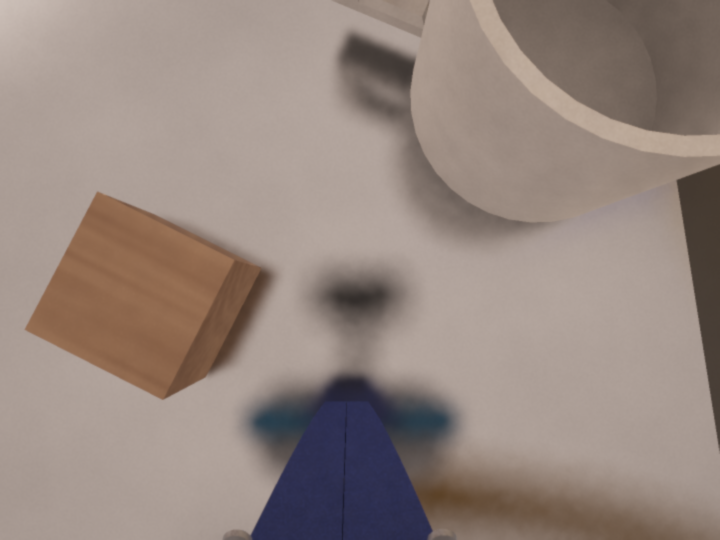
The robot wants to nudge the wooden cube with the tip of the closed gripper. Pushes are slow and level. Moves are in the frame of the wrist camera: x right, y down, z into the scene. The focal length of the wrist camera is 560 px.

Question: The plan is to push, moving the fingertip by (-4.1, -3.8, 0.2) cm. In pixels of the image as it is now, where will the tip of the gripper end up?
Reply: (193, 265)

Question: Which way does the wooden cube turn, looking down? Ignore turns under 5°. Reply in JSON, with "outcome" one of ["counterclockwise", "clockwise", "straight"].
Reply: {"outcome": "counterclockwise"}
